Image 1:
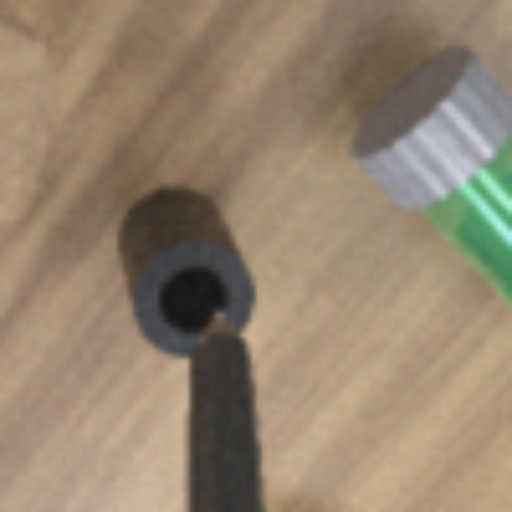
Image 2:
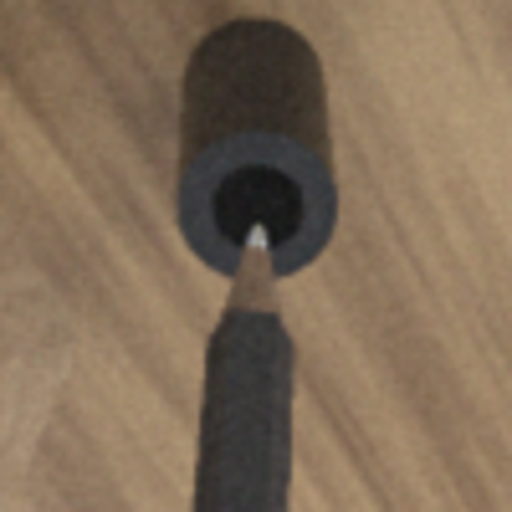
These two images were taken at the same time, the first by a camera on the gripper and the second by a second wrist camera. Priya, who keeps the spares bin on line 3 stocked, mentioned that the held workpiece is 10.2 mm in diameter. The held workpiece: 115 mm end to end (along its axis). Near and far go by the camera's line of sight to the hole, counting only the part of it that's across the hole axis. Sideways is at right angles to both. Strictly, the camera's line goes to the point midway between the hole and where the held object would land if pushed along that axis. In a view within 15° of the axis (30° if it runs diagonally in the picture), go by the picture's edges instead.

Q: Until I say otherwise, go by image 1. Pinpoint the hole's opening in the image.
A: (193, 301)
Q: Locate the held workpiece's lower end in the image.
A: (220, 314)
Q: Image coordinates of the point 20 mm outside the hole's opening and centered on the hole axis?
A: (208, 341)
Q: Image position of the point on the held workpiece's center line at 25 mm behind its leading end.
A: (221, 369)
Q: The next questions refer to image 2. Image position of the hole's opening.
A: (257, 210)
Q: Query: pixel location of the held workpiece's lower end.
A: (257, 229)
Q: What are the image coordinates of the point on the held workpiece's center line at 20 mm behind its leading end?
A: (251, 332)
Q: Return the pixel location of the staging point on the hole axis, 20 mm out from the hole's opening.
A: (259, 290)
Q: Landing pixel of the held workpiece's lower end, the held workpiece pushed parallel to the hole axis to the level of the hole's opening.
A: (256, 186)
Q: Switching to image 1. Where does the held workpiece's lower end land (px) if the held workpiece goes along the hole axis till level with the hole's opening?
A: (211, 292)
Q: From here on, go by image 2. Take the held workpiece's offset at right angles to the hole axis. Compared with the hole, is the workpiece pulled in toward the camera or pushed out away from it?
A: Pulled in
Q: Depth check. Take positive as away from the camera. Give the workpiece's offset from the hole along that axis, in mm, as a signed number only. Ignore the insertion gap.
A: -3
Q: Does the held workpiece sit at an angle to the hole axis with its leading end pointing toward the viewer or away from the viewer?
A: toward
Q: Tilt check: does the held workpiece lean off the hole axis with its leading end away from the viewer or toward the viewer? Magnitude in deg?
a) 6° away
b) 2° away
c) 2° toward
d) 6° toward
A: d
